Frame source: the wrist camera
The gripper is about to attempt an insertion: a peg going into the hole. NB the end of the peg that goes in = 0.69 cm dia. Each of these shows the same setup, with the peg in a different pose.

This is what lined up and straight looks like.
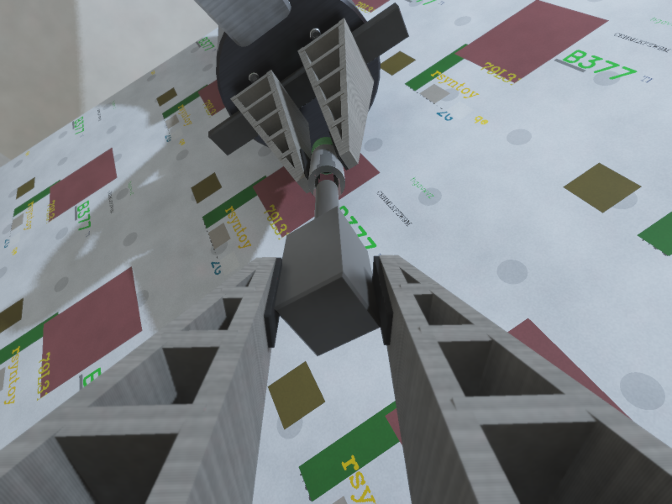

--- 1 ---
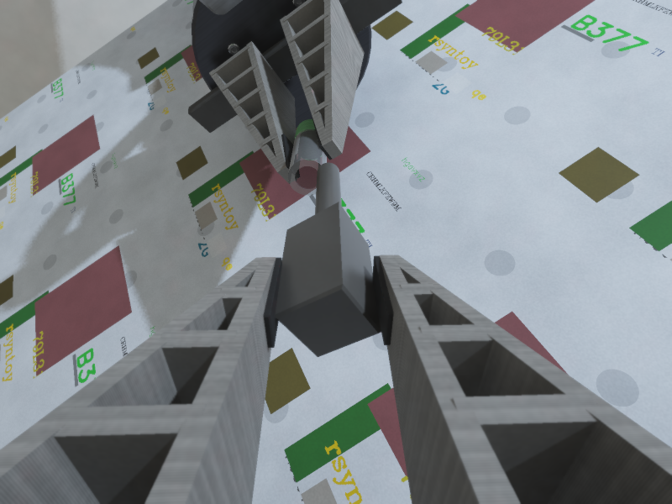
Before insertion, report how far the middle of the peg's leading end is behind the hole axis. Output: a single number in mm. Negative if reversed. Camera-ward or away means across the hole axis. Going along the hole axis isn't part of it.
-2.7
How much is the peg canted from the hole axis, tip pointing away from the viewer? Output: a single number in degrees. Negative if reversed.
0
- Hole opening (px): (307, 178)
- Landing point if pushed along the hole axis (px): (328, 170)

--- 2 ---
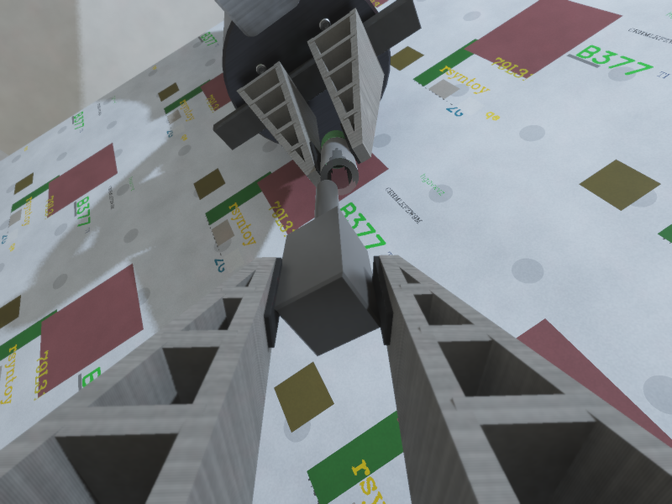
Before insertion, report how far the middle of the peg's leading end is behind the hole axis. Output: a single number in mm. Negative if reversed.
3.2
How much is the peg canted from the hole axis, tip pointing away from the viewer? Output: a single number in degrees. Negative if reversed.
0
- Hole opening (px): (339, 177)
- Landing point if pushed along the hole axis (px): (326, 187)

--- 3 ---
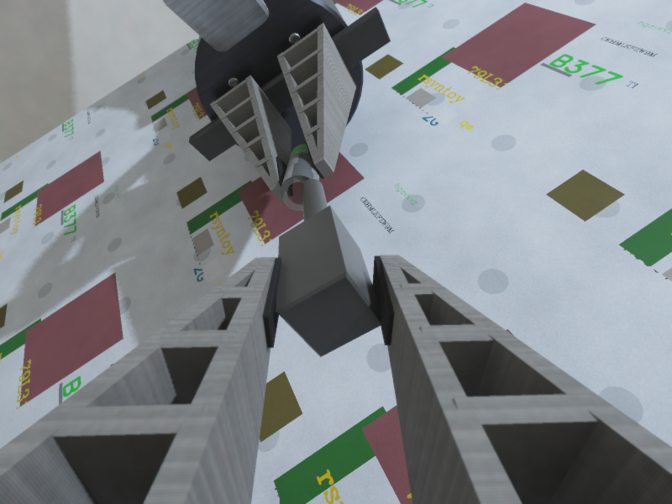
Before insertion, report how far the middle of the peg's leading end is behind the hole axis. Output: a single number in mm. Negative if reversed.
-3.0
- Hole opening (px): (299, 193)
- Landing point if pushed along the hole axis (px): (312, 186)

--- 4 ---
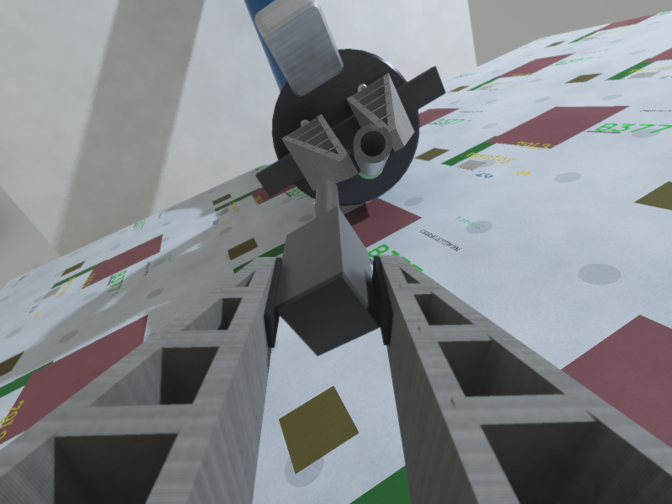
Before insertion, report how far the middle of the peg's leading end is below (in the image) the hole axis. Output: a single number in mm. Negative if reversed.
14.6
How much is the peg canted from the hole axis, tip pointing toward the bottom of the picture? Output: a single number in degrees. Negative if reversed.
-26
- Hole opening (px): (372, 143)
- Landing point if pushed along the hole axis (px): (327, 190)
